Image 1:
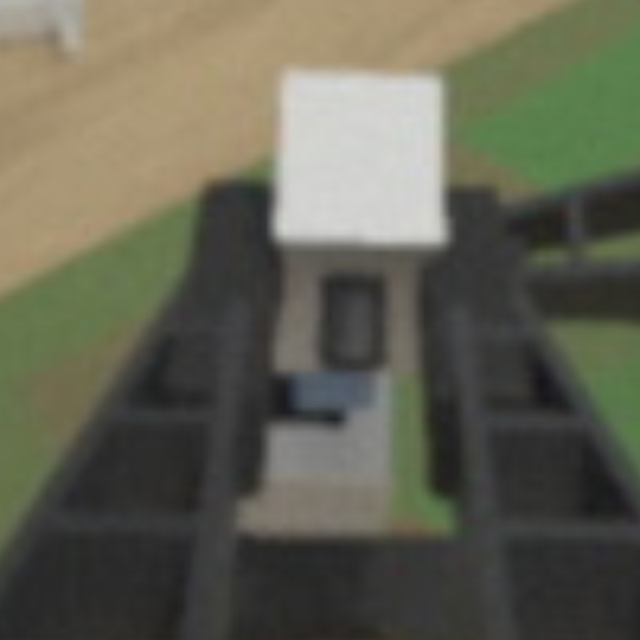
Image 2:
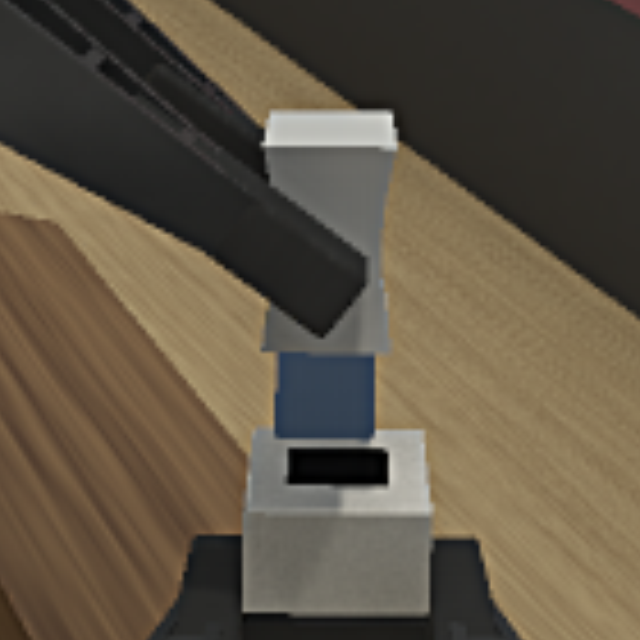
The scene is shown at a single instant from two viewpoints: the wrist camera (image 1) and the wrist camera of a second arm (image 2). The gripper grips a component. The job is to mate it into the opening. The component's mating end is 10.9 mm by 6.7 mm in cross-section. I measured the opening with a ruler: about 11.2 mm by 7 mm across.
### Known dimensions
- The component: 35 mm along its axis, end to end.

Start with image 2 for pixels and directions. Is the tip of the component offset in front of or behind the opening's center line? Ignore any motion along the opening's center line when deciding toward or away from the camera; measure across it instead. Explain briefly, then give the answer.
Image 2: leading end at [324, 424], opening at [337, 466]
Image 1: leading end at [335, 348], opening at [309, 359]
Let g be the gap along the axis, d the offset away from image 2's camera, and s the offset to the right in image 2
s ≈ -1.6 mm
In image 2 it looks 4.3 mm out along the axis: 0.84 g + 0.54 d = 4.3
In image 1 it looks 2.2 mm across the axis (right is positive): -0.99 d - 0.16 s = 2.2
Solving: g = 6.4 mm, d = -2.0 mm
Final answer: In front

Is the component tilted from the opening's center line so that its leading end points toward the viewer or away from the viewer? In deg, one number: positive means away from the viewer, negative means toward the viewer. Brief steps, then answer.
If it were straight, the component would be seen about 59° from end-on
It's seen about 61° from end-on
Its rear end leans 61 - 59 = 2° away from the viewer, so its leading end points toward the viewer
Final answer: -2
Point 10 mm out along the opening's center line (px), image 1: [319, 311]
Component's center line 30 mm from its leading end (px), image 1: [357, 183]
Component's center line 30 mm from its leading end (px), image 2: [329, 168]
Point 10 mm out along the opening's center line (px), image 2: [339, 386]
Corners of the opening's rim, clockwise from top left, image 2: [290, 448], [385, 449], [387, 484], [288, 484]
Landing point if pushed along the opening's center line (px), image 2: [323, 476]
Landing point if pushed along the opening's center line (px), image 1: [329, 379]

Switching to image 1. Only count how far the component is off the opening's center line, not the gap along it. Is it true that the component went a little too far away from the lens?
No

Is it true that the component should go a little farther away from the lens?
Yes
